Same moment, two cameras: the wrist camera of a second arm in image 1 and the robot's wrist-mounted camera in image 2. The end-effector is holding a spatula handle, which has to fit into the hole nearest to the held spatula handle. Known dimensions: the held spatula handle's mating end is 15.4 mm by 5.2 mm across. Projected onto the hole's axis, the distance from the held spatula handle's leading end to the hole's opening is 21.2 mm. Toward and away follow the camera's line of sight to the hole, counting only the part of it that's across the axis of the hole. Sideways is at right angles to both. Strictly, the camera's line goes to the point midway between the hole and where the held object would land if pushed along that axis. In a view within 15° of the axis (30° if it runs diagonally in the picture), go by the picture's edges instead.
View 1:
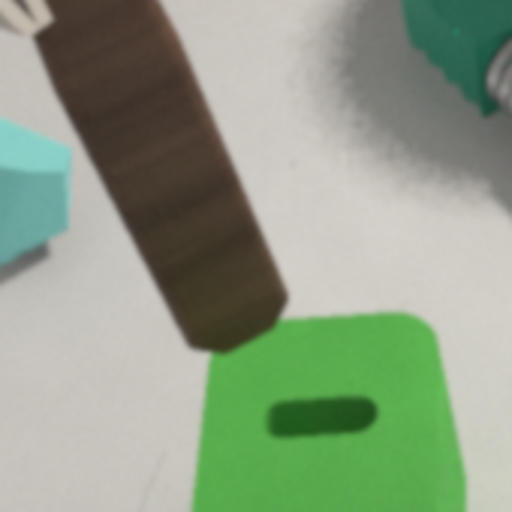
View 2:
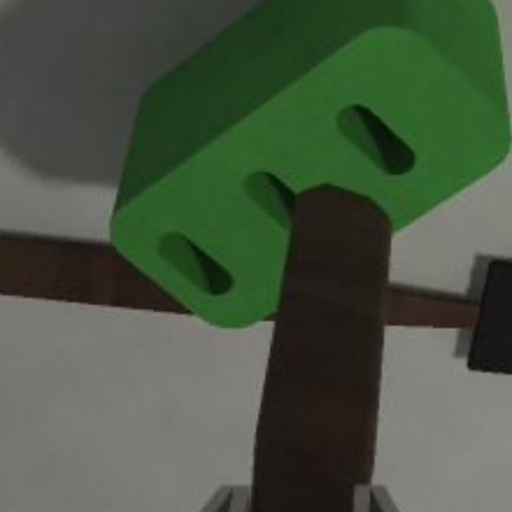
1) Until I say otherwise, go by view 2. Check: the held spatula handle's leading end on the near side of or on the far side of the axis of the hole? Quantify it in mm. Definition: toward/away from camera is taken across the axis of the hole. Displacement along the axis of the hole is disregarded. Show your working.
View 2: leading end at [345, 197], hole at [375, 140]
View 1: leading end at [245, 335], hole at [320, 416]
Let g be the gap along the axis, d the offset away from view 2's camera, and s the offset to the right in view 2
s ≈ -4.6 mm
In view 2 it looks 8.8 mm out along the axis: 0.6 g + 0.8 d + 0.01 s = 8.8
In view 1 it looks 13.9 mm out along the axis: 0.59 g - 0.69 d + 0.41 s = 13.9
Solving: g = 21.1 mm, d = -4.8 mm
Answer: 4.8 mm to the near side
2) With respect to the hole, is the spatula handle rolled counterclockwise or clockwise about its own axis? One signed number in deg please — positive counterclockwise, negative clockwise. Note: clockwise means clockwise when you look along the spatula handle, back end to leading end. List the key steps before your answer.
Across its leading end, its midline runs from [317, 188] to [373, 206]
Matched to the hole, that would run from [326, 178] to [365, 216]
So it's rolled about 29° counterclockwise
Answer: 29
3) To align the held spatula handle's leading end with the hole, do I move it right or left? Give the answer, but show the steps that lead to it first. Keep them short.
Leading end at [345, 197], hole at [375, 140]
Gap along the axis ≈ 21.2 mm
Pushed straight in, it lands at [348, 117]
Its miss has a component of 27.4 px left
Scale that way ≈ 6.01 px/mm
Offset = 27.4 / 6.01 = 4.6 mm
Answer: right
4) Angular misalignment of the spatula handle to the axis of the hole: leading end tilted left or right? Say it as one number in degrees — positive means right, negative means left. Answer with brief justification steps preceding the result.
Leading end at [345, 197]
50 mm back along its center line: [317, 432]
If it were straight, that would be at [336, 447]
The difference has a component of 19.7 px left
At about 7.96 px/mm, that's 19.7 / 7.96 = 2.5 mm
Its back end leans asin(2.5 / 50) = 3° that way, so its leading end points right
Answer: 3
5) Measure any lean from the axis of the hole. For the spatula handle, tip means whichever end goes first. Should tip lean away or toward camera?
toward
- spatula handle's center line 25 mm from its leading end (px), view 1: [190, 218]
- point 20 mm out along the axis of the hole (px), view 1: [294, 335]
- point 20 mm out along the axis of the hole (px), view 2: [374, 217]
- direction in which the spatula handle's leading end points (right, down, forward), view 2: [0.10, -0.52, 0.85]
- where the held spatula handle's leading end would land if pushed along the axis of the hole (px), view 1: [275, 421]
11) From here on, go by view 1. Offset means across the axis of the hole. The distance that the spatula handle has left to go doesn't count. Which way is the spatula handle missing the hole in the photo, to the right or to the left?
It's missing it to the left.
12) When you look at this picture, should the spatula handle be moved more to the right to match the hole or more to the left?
right
